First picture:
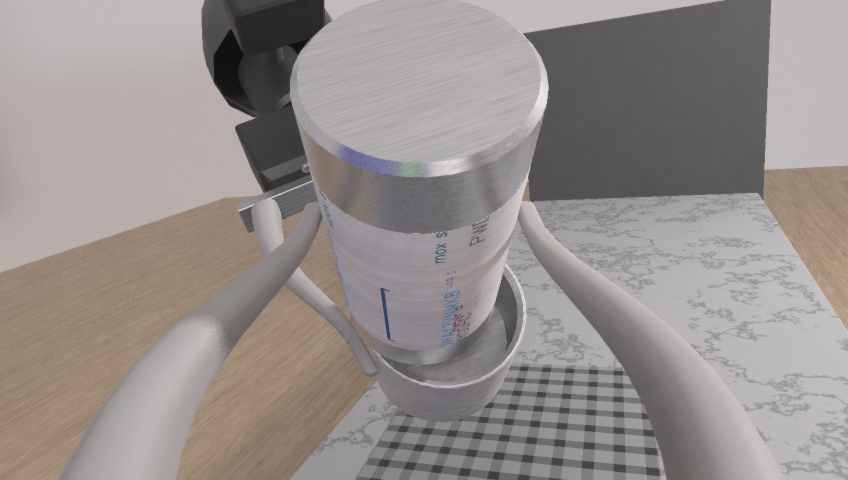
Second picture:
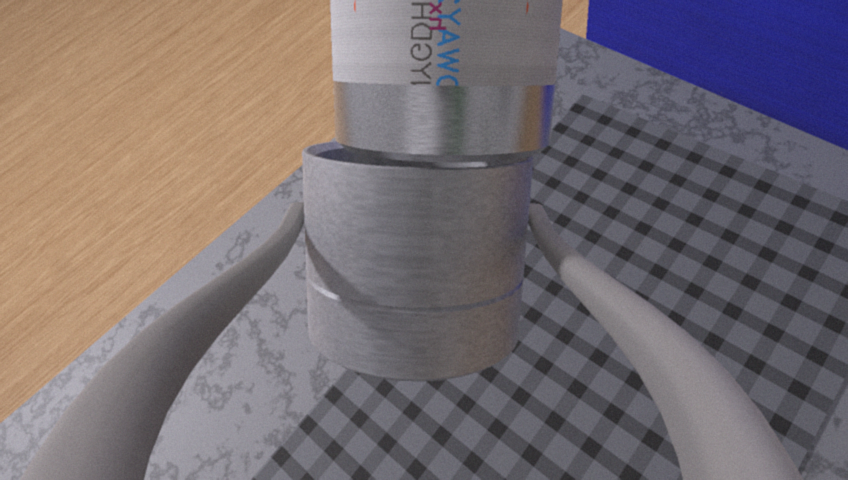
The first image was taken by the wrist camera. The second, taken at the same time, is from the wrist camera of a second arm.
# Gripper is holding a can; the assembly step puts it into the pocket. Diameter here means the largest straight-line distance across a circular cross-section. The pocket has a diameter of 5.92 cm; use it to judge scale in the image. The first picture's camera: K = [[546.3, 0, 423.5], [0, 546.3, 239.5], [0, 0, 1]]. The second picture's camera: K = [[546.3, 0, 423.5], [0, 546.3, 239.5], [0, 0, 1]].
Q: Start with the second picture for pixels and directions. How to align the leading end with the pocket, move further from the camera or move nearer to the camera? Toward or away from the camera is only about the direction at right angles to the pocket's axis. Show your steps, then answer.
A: The second picture: leading end at (441, 145), pocket at (418, 150)
The first picture: leading end at (420, 296), pocket at (443, 306)
Let g be the gap along the axis, d the offset away from the second picture's camera, and s the offset to the right in the second picture
s ≈ 6.6 mm
In the second picture it looks 1.5 mm out along the axis: 0.99 g + 0.12 d = 1.5
In the first picture it looks 3.3 mm out along the axis: 0.4 g - 0.77 d - 0.5 s = 3.3
Solving: g = 2.4 mm, d = -7.3 mm
Answer: further

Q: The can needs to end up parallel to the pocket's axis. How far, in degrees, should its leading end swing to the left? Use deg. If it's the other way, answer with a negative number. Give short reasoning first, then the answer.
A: Leading end at (441, 145)
30 mm back along its center line: (444, 28)
If it were straight, that would be at (446, 29)
The difference has a component of 1.5 px to the left
At about 3.86 px/mm, that's 1.5 / 3.86 = 0.4 mm
Its tail end leans asin(0.4 / 30) = 1° that way, so its leading end points to the right
Answer: 1

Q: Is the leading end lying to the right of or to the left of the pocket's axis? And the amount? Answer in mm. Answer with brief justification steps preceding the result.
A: Leading end at (441, 145), pocket at (418, 150)
Gap along the axis ≈ 2.4 mm
Pushed straight in, it lands at (441, 154)
Its miss has a component of 23.4 px to the right
Scale that way ≈ 3.54 px/mm
Offset = 23.4 / 3.54 = 6.6 mm
Answer: 6.6 mm right

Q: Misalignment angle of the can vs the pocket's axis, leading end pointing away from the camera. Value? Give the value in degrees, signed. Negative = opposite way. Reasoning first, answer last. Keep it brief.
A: If it were straight, the can would be seen about 83° from end-on
It's seen about 82° from end-on
Its tail end leans 83 - 82 = 1° nearer to the camera, so its leading end points further from the camera
Answer: 1
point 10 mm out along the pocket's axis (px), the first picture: (444, 295)
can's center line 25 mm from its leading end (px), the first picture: (420, 264)
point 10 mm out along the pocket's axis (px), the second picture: (419, 115)
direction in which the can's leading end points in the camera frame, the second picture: [-0.02, 0.95, 0.31]
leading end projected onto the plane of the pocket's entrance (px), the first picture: (420, 298)

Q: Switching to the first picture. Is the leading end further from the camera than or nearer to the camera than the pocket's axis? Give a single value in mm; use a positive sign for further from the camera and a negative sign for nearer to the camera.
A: 3.0

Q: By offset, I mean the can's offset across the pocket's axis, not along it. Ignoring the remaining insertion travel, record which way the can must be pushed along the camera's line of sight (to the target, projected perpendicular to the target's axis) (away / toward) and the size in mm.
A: Toward, 3.0 mm
